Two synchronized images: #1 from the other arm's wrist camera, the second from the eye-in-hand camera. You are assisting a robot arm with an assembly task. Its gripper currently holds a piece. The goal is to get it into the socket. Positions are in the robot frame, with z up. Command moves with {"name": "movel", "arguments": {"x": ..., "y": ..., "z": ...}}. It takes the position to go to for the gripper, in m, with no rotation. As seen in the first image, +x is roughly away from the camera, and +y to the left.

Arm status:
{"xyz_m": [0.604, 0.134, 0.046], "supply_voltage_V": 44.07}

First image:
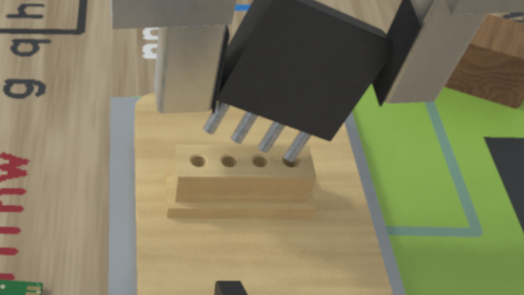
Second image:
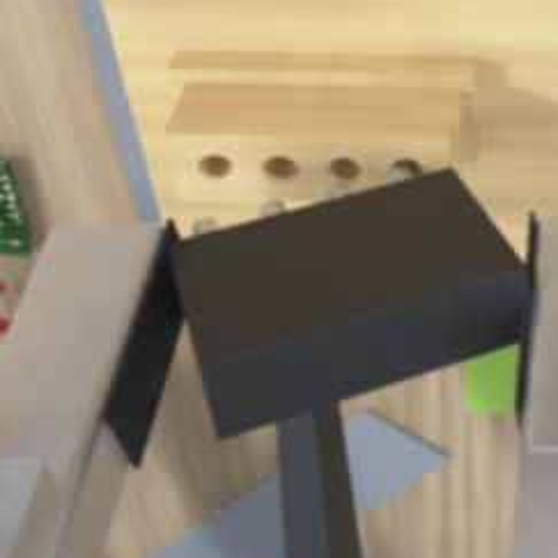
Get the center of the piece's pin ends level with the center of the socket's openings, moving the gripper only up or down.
{"name": "movel", "arguments": {"x": 0.604, "y": 0.134, "z": 0.040}}
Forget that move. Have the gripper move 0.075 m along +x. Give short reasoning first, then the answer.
Now at [0.604, 0.134, 0.046]
Move by [0.075, 0.000, 0.000]
x: 0.604 + 0.075 = 0.679
y: 0.134 + 0.000 = 0.134
z: 0.046 + 0.000 = 0.046
Answer: {"name": "movel", "arguments": {"x": 0.679, "y": 0.134, "z": 0.046}}
